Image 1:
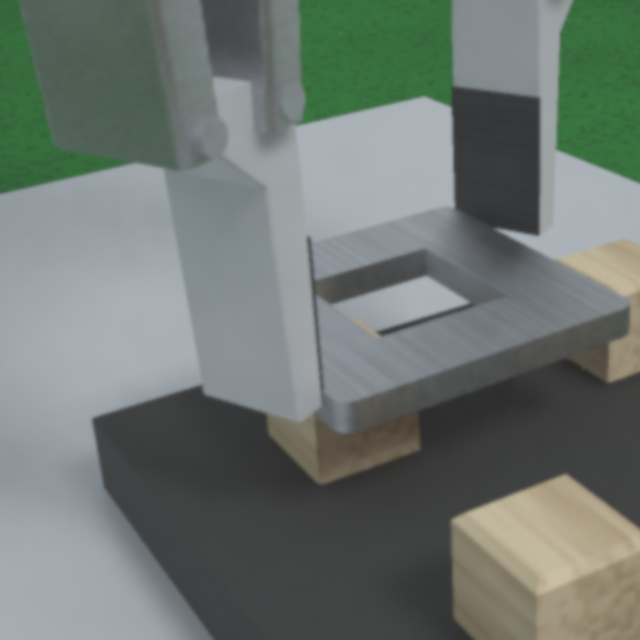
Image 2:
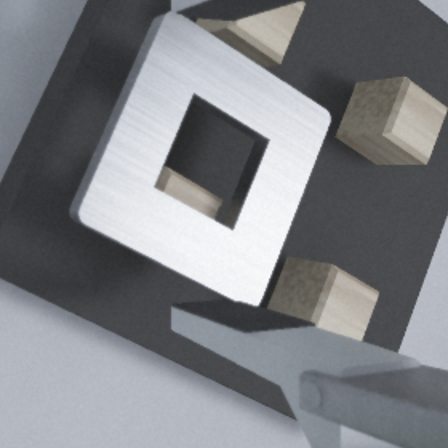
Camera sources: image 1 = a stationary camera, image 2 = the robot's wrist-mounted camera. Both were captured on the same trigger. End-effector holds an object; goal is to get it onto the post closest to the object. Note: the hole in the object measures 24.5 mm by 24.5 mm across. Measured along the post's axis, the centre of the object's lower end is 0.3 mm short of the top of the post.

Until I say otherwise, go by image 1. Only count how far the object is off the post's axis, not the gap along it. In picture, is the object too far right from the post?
Yes
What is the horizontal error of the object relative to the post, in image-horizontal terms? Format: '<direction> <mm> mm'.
right 11.3 mm
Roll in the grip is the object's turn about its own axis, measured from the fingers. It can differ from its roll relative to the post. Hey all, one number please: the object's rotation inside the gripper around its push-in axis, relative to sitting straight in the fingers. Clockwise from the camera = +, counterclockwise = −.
26.2°
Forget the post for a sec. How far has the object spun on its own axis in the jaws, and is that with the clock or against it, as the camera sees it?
26.2 degrees with the clock
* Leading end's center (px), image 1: (404, 319)
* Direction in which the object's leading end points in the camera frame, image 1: [0.05, 0.88, 0.47]
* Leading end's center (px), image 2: (199, 162)
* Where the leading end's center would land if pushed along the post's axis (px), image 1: (404, 321)
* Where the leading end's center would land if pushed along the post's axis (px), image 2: (199, 162)
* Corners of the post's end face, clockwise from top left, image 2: (171, 174), (220, 202), (195, 261), (145, 234)
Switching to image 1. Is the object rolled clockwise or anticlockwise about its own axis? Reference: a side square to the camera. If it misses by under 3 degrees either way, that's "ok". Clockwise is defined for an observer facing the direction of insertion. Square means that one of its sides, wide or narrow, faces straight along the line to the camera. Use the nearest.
Anticlockwise
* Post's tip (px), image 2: (183, 218)
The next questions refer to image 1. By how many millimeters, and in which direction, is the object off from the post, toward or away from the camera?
8.4 mm away from the camera
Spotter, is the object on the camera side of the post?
No
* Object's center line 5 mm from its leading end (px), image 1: (403, 292)
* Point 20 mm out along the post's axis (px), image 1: (328, 232)
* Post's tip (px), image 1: (336, 348)
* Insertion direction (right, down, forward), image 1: [0.04, 0.88, 0.47]
